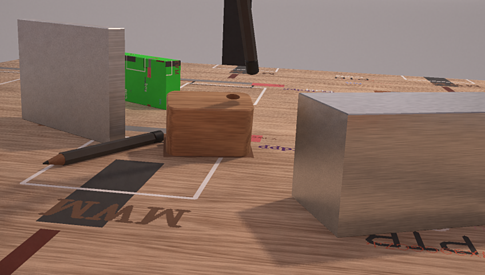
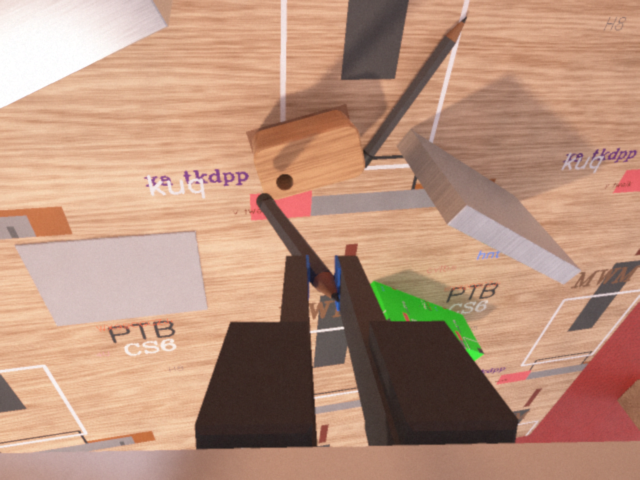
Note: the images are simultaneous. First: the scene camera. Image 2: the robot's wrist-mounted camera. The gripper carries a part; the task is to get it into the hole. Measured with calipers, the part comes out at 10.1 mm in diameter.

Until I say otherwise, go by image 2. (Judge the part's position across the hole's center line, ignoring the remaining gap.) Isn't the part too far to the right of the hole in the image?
No
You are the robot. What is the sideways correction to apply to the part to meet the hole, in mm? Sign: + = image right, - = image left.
+14.6 mm
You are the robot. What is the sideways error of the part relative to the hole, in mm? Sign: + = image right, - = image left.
-14.6 mm
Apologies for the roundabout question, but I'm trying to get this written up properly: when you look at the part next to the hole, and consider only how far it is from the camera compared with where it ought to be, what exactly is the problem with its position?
It's too far from the camera
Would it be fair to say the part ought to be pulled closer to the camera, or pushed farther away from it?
pulled
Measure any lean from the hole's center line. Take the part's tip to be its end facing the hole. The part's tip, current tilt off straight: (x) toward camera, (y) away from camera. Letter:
y
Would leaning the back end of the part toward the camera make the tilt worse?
Yes
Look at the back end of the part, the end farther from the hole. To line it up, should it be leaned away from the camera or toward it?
Away
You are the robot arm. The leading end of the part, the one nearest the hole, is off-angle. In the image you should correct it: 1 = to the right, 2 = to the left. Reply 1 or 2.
1
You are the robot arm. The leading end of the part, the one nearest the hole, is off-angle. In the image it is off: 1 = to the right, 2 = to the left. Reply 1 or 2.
2
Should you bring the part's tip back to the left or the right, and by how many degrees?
The right, 12°
